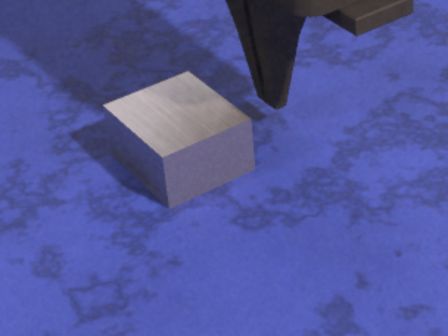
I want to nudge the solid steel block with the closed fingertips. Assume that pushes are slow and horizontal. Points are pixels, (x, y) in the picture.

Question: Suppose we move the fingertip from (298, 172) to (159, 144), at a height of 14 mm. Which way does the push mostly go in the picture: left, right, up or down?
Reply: left

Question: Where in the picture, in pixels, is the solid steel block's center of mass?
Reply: (179, 137)

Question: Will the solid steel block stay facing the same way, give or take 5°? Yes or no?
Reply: No
